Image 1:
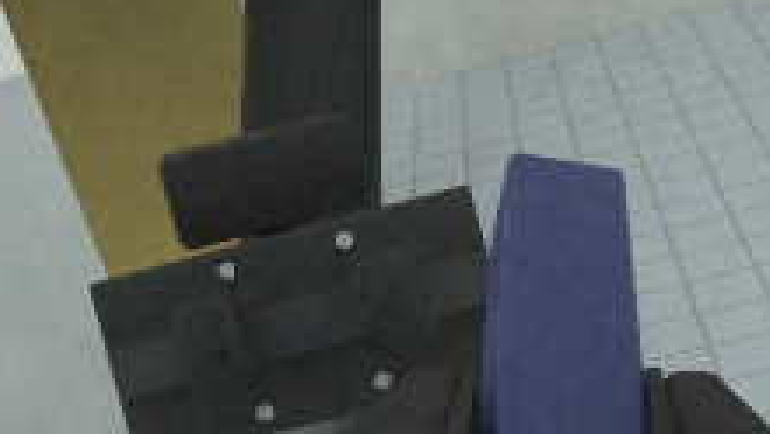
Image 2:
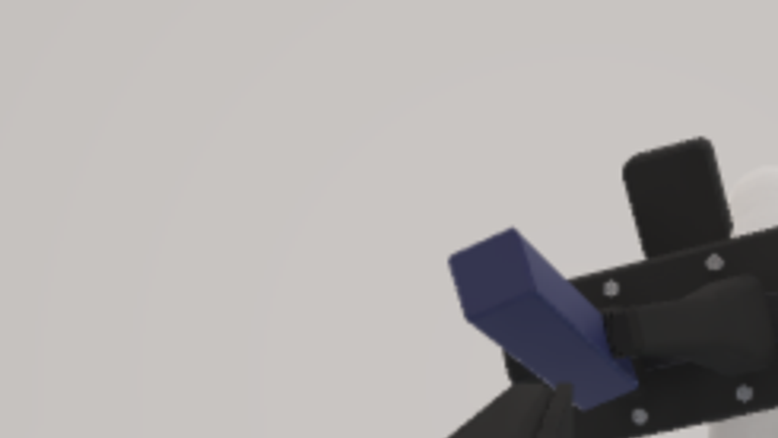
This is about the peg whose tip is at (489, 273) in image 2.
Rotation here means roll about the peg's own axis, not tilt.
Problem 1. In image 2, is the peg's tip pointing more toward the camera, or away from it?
Toward
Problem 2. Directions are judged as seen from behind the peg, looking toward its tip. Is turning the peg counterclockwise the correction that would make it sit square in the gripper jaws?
Yes
